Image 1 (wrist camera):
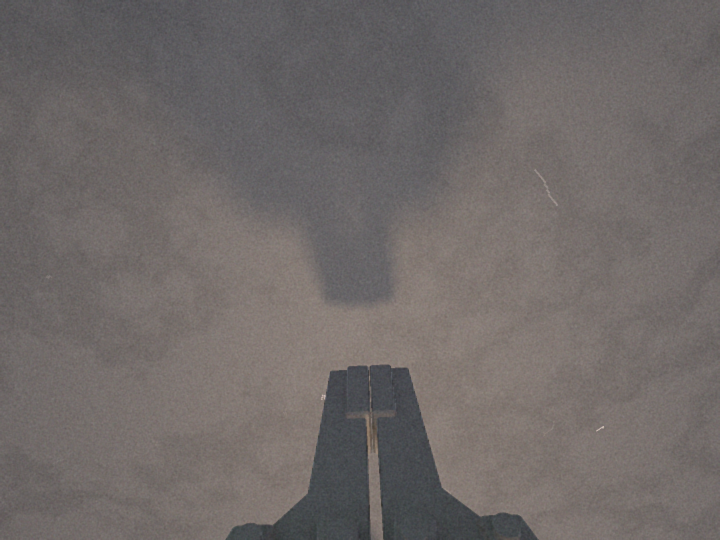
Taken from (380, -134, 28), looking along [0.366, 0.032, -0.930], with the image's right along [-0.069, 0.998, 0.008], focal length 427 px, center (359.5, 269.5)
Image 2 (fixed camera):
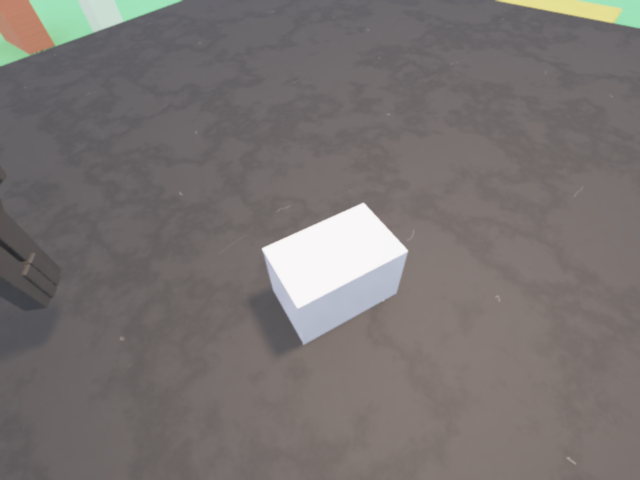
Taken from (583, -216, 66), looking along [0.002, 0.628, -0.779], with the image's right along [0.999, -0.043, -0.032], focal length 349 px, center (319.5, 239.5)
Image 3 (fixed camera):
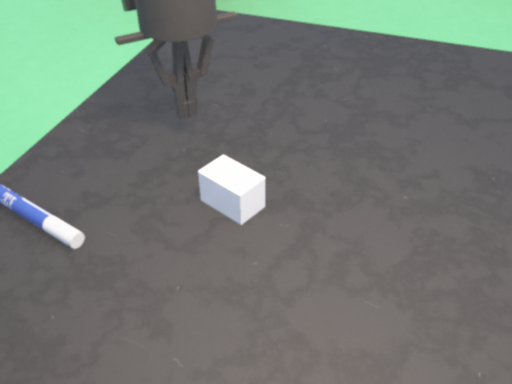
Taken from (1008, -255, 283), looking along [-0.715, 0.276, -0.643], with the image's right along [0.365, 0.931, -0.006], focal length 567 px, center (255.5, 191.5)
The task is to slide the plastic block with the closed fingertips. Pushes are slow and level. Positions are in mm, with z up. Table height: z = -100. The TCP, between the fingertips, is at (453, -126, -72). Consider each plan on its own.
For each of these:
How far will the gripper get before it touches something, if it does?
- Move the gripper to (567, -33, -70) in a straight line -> All the way
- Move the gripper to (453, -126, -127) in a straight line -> About 28 mm
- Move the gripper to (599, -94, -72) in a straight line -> About 103 mm
